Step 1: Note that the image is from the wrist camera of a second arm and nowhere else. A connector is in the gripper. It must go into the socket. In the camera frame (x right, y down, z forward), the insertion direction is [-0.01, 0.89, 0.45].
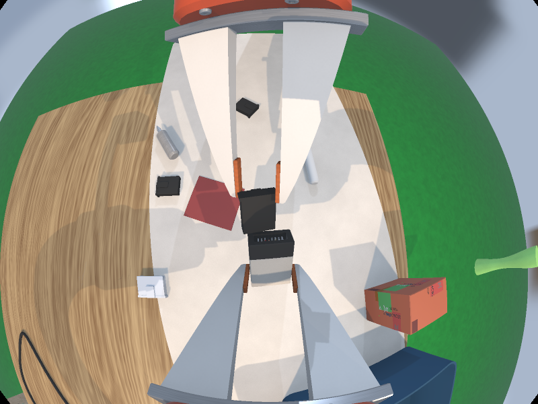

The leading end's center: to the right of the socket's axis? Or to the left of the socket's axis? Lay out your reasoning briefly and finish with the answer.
Leading end at (258, 228), socket at (270, 236)
Gap along the axis ≈ 2.1 mm
Pushed straight in, it lands at (258, 231)
Its miss has a component of 11.9 px to the left
Scale that way ≈ 1.72 px/mm
Offset = 11.9 / 1.72 = 6.9 mm
Final answer: left
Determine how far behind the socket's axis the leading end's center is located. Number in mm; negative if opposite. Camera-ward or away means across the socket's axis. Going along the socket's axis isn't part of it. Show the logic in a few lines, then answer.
Leading end at (258, 228), socket at (270, 236)
Gap along the axis ≈ 2.1 mm
Pushed straight in, it lands at (258, 231)
Its miss has a component of 5.6 px away from the viewer
Scale that way ≈ 1.01 px/mm
Offset = 5.6 / 1.01 = 5.5 mm
Final answer: 5.5
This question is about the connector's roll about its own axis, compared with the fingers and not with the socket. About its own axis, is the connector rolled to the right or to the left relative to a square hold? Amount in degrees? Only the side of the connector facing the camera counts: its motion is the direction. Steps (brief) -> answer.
Across its leading end, its midline runs from (242, 231) to (273, 225)
Square in the fingers, that would run from (243, 225) to (274, 231)
So it's rolled about 30° to the right
Final answer: 30° right
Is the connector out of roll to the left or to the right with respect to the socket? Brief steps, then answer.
Across its leading end, its midline runs from (242, 231) to (273, 225)
Matched to the socket, that would run from (242, 229) to (274, 227)
So it's rolled about 9° to the right
Final answer: right
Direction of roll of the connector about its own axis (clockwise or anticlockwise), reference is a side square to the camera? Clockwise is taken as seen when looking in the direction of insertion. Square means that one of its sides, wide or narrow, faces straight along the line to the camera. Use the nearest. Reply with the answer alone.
anticlockwise
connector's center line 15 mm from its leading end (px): (257, 207)
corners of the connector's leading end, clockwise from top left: (241, 227), (272, 222), (275, 229), (243, 234)
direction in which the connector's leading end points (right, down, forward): [-0.02, 0.85, 0.52]
